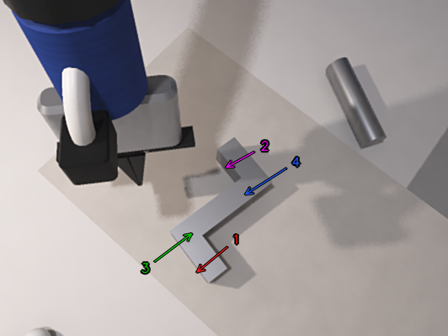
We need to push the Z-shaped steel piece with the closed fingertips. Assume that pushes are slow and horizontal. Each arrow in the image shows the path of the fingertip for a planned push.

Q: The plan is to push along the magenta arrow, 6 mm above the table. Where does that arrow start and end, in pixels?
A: From (254, 151) to (226, 167)

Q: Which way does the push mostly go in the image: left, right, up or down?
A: left

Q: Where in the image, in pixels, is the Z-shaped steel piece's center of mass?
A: (221, 209)

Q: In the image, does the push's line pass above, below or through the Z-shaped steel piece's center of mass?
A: Above it

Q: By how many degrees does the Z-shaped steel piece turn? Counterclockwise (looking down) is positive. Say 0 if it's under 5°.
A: 11
